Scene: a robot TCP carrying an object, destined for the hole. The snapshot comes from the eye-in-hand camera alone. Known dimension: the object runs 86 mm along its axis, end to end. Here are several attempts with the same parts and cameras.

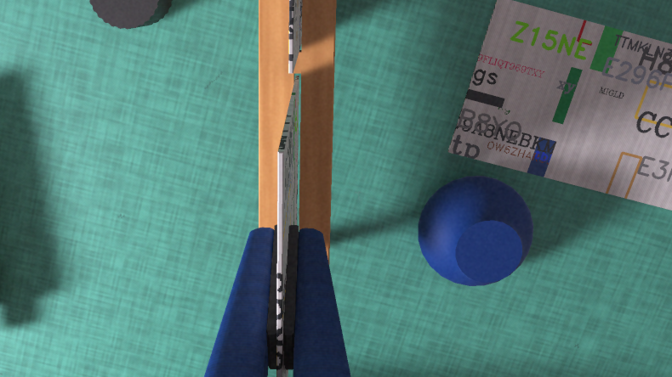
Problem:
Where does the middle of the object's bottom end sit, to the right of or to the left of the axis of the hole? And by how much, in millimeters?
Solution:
0.0 mm

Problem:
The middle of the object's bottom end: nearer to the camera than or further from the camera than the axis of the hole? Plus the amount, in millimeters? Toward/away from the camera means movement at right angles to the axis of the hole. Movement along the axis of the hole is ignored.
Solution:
0.0 mm
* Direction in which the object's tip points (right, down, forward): [0.00, -0.22, 0.98]
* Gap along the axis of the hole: 0.2 mm

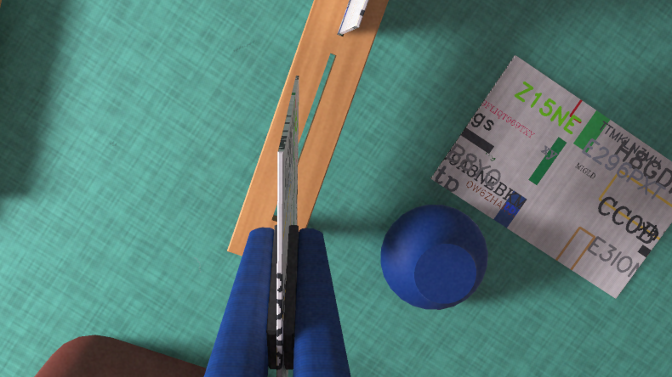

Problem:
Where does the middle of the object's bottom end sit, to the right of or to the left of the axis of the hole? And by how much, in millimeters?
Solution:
Left, 2.3 mm

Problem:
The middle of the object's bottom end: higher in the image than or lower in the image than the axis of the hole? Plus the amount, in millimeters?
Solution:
Lower, 6.8 mm
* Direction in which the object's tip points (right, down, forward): [0.00, -0.22, 0.98]

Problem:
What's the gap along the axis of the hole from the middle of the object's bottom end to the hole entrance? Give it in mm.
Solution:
Hard to tell when looking along the axis: roughly 10 to 30 mm. A side view would help.

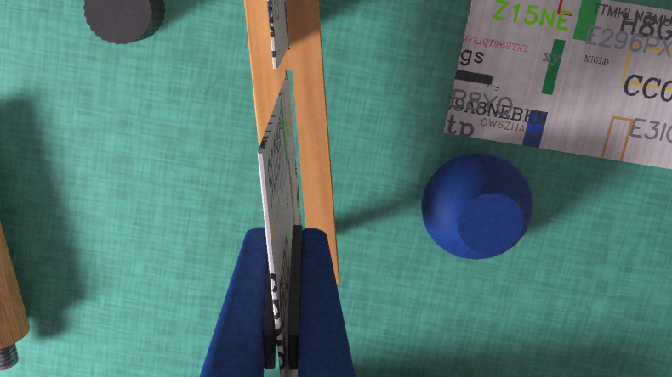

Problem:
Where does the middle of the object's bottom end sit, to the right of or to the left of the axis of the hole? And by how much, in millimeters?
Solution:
Left, 0.1 mm
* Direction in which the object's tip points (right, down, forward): [0.00, -0.22, 0.98]
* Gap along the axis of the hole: 8.6 mm

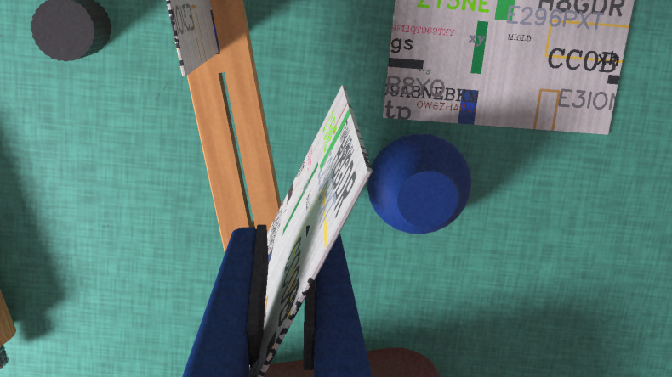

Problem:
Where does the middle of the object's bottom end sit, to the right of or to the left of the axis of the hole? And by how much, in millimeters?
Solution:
Right, 19.8 mm

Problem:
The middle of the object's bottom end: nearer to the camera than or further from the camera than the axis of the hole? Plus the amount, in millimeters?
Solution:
Nearer, 7.7 mm
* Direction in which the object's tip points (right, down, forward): [0.00, -0.22, 0.98]
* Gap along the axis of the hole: 23.1 mm

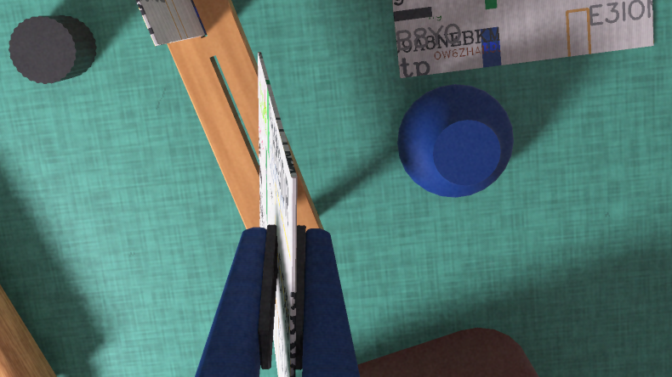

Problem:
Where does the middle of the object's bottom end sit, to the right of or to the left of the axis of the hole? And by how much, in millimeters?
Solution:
Right, 4.2 mm

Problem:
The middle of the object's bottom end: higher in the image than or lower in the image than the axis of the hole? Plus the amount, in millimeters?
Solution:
Higher, 1.0 mm
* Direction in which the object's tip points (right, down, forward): [-0.14, -0.33, 0.93]

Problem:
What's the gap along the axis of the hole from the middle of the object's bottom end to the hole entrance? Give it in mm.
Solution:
Hard to tell when looking along the axis: roughly 3 to 23 mm. A side view would help.

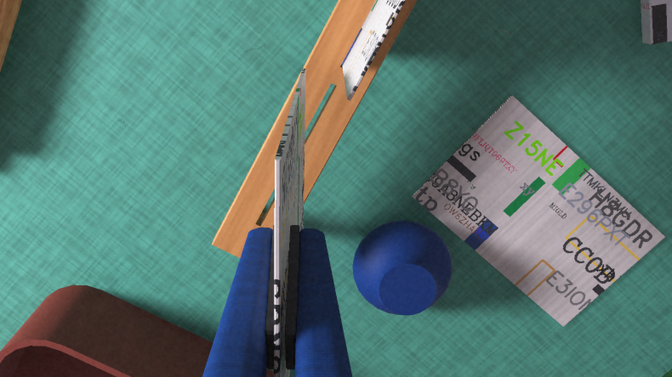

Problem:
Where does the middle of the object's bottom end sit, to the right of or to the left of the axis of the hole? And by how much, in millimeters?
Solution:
Right, 2.6 mm

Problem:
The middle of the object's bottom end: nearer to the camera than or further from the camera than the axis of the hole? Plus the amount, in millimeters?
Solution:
Nearer, 7.1 mm
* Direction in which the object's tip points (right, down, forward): [0.03, -0.25, 0.97]
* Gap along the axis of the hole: 25.4 mm

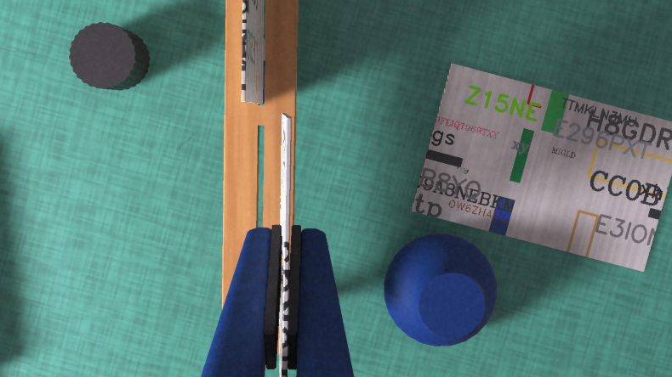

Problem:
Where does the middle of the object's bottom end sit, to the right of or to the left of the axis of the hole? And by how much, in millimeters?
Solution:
Right, 6.9 mm

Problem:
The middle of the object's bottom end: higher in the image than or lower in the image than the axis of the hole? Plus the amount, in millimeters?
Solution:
Higher, 4.2 mm
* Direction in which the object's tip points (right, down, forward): [-0.06, -0.04, 1.00]

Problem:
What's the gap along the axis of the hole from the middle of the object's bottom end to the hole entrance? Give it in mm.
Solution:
Hard to tell when looking along the axis: roughly 2 to 21 mm. A side view would help.

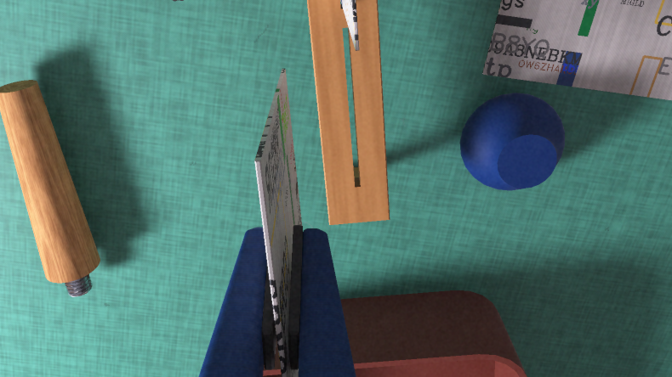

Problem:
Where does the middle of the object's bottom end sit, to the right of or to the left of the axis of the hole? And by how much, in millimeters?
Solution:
Left, 18.9 mm

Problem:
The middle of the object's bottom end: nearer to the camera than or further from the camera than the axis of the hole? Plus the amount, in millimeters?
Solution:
Further, 4.0 mm
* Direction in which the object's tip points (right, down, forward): [0.00, -0.25, 0.97]
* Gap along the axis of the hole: 25.8 mm
